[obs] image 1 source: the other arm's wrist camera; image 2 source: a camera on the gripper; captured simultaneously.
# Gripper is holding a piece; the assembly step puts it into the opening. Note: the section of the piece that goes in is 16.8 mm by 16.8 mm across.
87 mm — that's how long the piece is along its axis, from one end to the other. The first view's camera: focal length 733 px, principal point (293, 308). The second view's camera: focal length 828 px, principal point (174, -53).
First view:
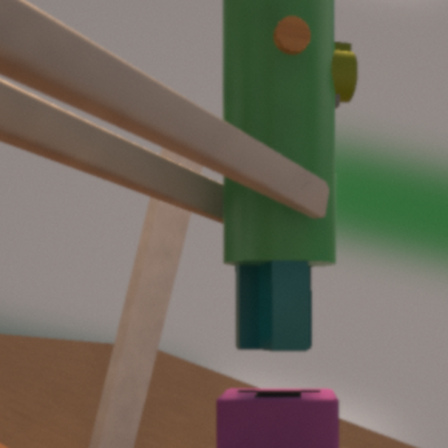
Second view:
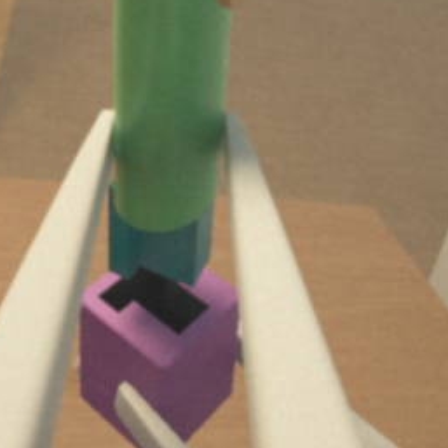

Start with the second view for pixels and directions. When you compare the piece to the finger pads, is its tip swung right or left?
left
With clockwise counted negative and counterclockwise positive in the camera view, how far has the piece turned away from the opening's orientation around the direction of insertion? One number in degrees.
+16°
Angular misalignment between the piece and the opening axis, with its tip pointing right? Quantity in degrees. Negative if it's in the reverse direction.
0
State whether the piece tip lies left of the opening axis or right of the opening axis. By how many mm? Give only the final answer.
right, 0.5 mm
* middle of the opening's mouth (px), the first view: (278, 393)
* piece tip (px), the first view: (280, 350)
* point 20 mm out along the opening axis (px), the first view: (278, 302)
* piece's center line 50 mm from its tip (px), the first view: (279, 122)
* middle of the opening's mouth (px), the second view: (160, 295)
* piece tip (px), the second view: (164, 260)
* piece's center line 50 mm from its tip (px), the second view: (172, 48)
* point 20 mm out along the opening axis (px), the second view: (163, 220)
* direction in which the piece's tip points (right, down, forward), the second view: [-0.03, 0.91, 0.42]
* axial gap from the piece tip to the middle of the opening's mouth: 9.5 mm
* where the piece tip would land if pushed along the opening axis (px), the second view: (163, 294)
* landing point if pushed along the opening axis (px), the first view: (280, 393)
